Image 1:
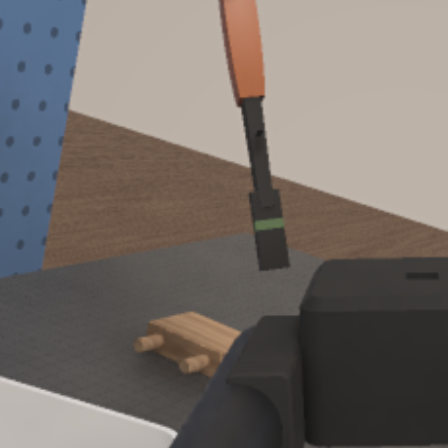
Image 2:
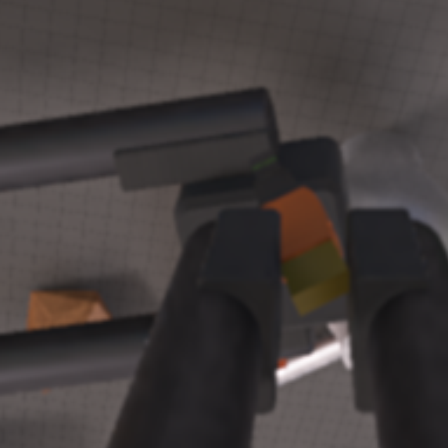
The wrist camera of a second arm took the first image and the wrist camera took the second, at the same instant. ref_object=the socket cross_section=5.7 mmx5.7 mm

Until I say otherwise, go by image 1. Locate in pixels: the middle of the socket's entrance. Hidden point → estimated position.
(422, 276)
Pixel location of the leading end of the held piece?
(274, 269)
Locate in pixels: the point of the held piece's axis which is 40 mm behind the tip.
(242, 47)
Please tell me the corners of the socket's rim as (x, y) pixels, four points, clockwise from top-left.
(405, 273), (438, 272), (439, 279), (406, 279)
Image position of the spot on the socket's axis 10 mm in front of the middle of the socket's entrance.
(421, 219)
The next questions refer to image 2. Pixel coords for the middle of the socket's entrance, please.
(264, 279)
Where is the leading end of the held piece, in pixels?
(264, 164)
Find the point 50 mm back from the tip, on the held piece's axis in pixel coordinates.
(302, 245)
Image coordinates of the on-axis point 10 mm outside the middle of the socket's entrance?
(262, 303)
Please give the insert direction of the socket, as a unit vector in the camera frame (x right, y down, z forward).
[0.00, -0.41, 0.91]
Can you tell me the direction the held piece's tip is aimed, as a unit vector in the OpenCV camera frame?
[-0.16, -0.27, 0.95]
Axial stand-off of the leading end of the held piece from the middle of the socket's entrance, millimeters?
0.8 mm
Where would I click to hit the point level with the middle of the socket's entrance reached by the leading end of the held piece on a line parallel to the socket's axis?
(264, 162)
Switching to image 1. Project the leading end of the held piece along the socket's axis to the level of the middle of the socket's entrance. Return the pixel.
(274, 273)
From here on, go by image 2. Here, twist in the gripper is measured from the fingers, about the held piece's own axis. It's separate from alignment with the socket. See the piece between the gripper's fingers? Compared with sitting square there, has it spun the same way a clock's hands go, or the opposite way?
It has spun the opposite way to a clock's hands, by 24°.
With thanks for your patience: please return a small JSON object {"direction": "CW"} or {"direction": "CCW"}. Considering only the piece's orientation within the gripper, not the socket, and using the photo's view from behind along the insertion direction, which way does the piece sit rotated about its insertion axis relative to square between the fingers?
{"direction": "CCW"}
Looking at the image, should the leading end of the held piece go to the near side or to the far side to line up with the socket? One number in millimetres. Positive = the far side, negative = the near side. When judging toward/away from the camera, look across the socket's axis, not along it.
26.7
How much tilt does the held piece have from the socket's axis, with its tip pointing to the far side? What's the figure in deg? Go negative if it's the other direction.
10
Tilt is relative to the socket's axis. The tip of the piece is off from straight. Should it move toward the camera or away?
toward
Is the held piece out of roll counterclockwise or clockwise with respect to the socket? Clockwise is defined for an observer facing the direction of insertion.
Counterclockwise
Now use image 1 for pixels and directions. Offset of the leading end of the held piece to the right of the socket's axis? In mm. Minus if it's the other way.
-26.0
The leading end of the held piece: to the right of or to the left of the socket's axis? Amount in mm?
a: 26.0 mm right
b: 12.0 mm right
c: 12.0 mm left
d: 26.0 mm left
d
